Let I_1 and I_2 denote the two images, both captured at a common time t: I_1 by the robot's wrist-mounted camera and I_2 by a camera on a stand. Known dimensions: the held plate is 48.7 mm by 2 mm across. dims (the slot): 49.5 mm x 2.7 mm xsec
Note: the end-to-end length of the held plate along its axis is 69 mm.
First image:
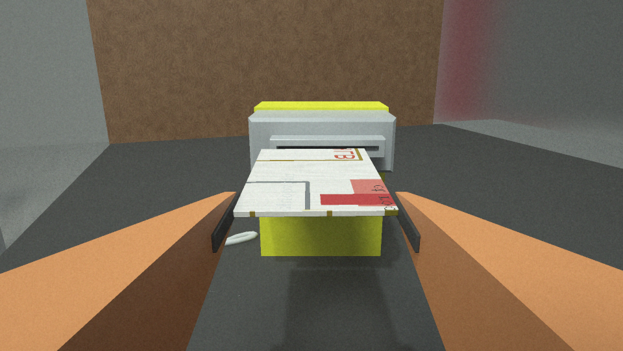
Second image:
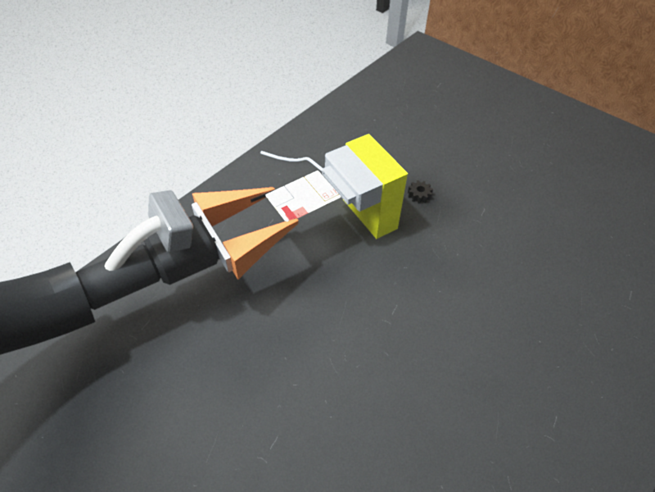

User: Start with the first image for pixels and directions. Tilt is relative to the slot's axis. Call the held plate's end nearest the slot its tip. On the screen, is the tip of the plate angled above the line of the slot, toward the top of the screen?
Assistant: Yes
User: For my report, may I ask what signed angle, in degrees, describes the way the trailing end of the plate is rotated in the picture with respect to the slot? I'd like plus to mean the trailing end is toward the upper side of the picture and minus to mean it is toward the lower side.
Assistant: -2°
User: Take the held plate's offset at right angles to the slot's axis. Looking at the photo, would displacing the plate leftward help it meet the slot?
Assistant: No
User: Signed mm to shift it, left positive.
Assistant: -7.0 mm
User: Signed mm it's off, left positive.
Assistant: 7.0 mm
